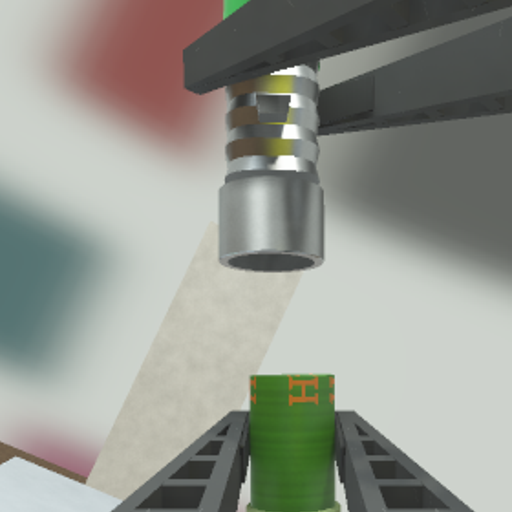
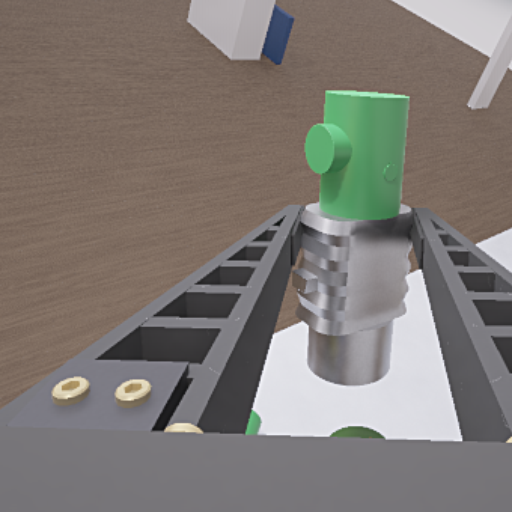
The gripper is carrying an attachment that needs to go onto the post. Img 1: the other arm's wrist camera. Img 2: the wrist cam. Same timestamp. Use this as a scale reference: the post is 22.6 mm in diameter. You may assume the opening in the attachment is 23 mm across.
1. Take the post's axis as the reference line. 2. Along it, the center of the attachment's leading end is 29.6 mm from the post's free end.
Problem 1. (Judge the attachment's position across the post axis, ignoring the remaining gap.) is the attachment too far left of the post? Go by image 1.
yes
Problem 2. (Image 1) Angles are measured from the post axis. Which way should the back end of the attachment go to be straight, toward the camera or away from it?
Toward the camera, by 3.1°.
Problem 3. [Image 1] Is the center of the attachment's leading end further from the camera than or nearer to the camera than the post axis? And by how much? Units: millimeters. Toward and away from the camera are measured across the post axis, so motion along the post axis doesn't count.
0.5 mm nearer
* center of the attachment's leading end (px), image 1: (271, 262)
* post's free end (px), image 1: (291, 375)
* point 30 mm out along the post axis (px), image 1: (290, 261)
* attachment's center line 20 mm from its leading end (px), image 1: (271, 188)
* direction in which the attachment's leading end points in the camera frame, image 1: [0.00, 1.00, -0.05]
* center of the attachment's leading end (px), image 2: (348, 362)
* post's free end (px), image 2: (357, 448)
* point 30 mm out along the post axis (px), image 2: (358, 367)
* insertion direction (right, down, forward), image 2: [-0.01, 0.98, 0.18]
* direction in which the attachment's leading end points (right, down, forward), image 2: [-0.07, 0.99, 0.16]
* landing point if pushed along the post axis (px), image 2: (346, 440)
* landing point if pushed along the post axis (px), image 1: (272, 375)
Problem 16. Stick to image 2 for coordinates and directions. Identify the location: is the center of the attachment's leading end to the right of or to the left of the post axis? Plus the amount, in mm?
3.5 mm left
